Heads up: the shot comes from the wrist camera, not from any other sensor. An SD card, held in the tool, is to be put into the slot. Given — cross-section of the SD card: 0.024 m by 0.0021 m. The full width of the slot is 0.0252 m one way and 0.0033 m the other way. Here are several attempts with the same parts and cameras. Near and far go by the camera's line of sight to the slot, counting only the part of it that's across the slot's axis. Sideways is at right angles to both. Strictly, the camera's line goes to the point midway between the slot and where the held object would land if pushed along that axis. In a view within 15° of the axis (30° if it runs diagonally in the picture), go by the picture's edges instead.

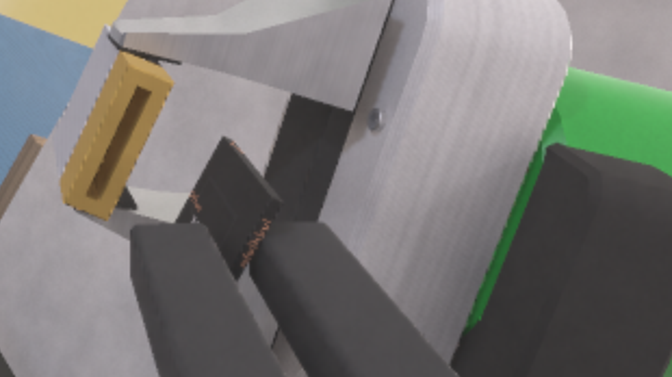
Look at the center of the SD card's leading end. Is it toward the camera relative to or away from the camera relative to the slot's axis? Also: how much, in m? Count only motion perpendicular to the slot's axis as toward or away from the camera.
away, 0.011 m

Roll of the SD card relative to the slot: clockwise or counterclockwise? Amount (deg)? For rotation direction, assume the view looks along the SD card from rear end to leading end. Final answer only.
clockwise, 3°

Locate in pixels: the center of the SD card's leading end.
(196, 192)

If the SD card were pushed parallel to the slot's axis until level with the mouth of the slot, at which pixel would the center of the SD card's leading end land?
(183, 169)

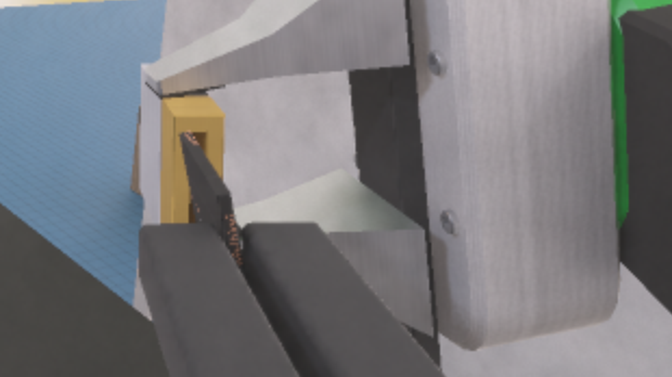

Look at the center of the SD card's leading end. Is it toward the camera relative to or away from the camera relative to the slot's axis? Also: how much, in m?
toward, 0.004 m

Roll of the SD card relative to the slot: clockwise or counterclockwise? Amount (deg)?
counterclockwise, 12°

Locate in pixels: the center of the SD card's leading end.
(195, 191)

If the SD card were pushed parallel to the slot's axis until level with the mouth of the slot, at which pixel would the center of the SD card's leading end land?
(186, 174)

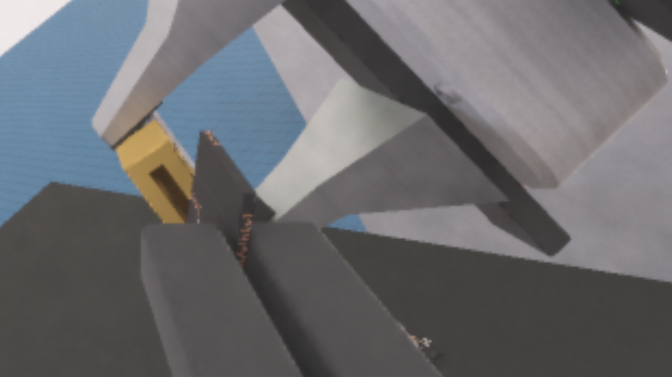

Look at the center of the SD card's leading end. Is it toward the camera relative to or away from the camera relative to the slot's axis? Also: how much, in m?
toward, 0.005 m

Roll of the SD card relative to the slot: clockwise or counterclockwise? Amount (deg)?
clockwise, 42°

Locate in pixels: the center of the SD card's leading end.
(196, 191)

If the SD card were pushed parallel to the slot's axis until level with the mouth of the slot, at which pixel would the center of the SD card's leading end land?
(195, 189)
